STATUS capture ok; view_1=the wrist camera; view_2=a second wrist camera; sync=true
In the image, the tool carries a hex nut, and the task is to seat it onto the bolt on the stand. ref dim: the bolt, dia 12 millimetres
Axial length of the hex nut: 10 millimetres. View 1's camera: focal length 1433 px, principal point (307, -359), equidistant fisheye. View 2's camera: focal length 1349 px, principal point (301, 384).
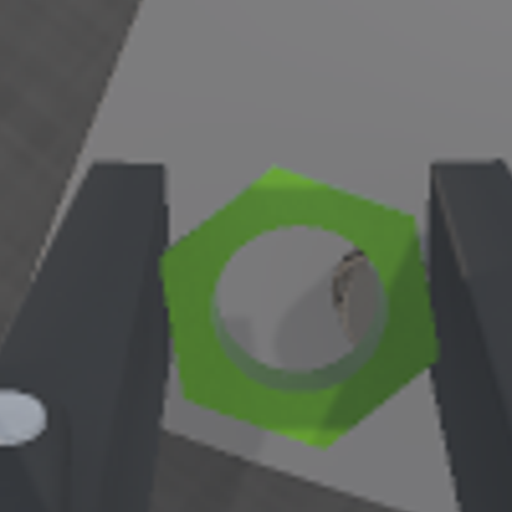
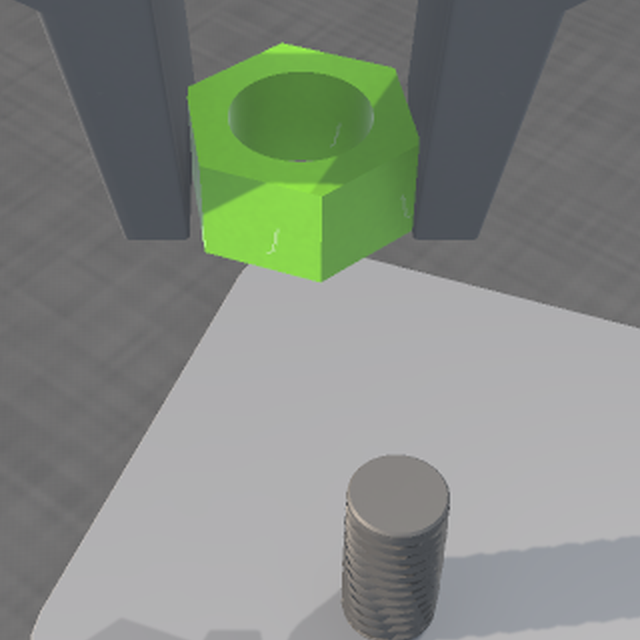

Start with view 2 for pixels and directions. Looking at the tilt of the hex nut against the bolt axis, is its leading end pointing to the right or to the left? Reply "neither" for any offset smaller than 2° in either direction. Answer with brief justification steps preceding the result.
Leading end at (300, 203)
10 mm back along its center line: (300, 116)
If it were straight, that would be at (300, 116)
The difference has a component of 0.0 px to the right
At about 11.32 px/mm, that's 0.0 / 11.32 = 0.0 mm
Its back end leans asin(0.0 / 10) = 0° that way
Answer: neither
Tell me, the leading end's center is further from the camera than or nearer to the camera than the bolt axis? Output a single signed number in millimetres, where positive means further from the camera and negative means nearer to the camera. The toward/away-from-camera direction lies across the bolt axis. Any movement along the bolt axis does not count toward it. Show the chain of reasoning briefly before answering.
Leading end at (300, 203), bolt at (398, 493)
Gap along the axis ≈ 37.1 mm
Pushed straight on, it lands at (300, 451)
Its miss has a component of 37.2 px further from the camera
Scale that way ≈ 7.0 px/mm
Offset = 37.2 / 7.0 = 5.3 mm
Answer: 5.3
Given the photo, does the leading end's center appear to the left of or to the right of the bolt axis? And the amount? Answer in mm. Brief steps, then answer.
Leading end at (300, 203), bolt at (398, 493)
Gap along the axis ≈ 37.1 mm
Pushed straight on, it lands at (300, 451)
Its miss has a component of 99.5 px to the left
Scale that way ≈ 8.86 px/mm
Offset = 99.5 / 8.86 = 11.2 mm
Answer: left, 11.2 mm
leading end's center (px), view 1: (297, 294)
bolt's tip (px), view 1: (395, 309)
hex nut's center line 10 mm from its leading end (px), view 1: (299, 309)
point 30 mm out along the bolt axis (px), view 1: (423, 349)
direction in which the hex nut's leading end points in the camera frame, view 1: [-0.02, 0.34, 0.94]
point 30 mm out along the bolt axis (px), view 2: (415, 302)
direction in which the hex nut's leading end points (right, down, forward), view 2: [0.00, 0.66, 0.75]
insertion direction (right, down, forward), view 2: [0.00, 0.66, 0.75]
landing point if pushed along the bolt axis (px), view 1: (292, 256)
